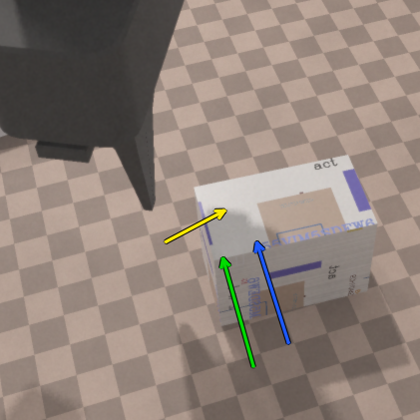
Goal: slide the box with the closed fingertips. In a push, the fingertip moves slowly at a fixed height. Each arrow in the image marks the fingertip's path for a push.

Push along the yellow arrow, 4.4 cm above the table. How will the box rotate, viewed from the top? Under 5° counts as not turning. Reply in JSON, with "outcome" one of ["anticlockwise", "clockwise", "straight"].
{"outcome": "clockwise"}
